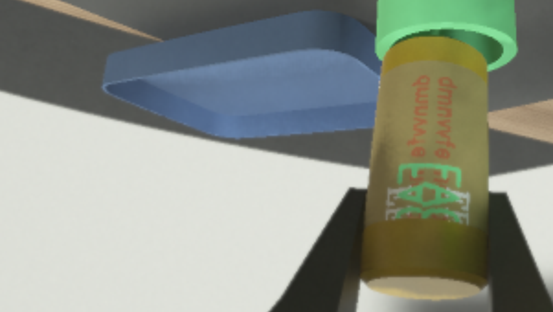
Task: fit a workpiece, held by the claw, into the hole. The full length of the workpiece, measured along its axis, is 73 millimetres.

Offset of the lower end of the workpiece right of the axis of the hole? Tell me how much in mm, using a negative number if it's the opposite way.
-3.7
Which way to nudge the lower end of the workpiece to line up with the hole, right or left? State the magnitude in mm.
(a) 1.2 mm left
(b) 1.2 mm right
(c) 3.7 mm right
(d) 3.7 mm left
c
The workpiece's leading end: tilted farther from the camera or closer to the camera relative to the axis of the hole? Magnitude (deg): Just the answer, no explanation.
Farther, 14°
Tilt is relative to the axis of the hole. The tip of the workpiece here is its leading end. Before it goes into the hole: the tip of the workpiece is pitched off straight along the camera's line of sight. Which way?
Away from the lens
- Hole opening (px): (446,52)
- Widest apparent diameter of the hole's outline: 114 px
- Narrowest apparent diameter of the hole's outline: 44 px
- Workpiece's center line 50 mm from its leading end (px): (427,210)
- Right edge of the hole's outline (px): (503,52)
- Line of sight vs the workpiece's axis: 55°
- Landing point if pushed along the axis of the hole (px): (435,52)
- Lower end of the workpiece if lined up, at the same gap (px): (446,63)
